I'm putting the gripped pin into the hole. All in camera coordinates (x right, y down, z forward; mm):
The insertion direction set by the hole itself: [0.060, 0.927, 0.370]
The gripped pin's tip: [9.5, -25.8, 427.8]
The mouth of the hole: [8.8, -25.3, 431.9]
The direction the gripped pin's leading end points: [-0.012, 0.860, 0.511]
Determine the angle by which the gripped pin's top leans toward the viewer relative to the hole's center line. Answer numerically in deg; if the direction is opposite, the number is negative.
9
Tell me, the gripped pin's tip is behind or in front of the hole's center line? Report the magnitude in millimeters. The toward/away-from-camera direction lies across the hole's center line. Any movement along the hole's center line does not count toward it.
in front, 4 mm
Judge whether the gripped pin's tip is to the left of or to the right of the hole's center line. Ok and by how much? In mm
right, 1 mm
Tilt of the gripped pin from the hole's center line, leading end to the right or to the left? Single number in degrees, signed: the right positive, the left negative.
-4
